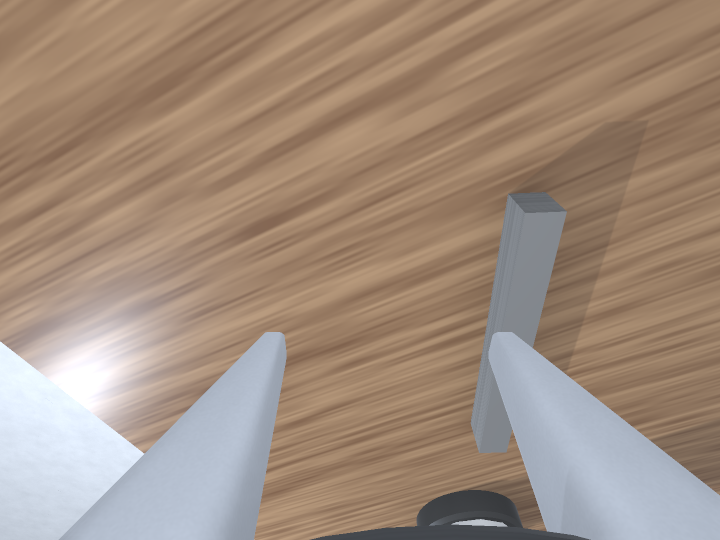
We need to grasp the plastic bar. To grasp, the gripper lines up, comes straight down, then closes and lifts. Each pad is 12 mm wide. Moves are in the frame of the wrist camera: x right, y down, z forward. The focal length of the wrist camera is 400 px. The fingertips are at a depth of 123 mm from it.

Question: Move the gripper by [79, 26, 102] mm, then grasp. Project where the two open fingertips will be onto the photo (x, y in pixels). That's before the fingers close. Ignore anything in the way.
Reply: [459, 357] and [571, 357]

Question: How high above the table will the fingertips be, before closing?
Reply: 23 mm

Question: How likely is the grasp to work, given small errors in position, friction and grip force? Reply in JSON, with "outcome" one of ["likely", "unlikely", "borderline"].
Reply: {"outcome": "borderline"}

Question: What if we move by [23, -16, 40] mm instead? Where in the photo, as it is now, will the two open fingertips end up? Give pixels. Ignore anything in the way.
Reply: [361, 287] and [515, 287]

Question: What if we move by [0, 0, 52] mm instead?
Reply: [307, 322] and [451, 322]
